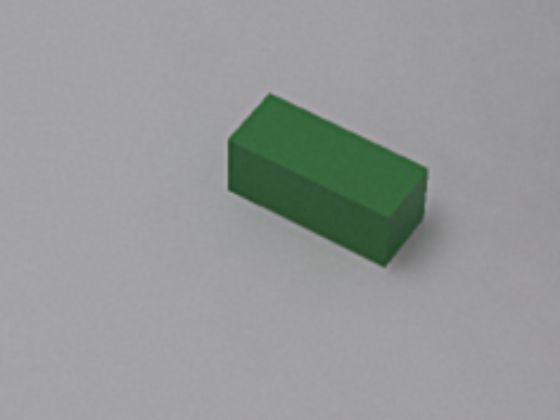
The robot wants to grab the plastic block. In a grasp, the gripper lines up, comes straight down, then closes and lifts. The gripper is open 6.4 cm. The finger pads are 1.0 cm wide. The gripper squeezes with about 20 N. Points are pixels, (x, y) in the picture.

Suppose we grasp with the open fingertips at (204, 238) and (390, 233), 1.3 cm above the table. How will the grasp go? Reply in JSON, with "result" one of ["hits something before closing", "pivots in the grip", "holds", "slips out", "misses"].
{"result": "hits something before closing"}
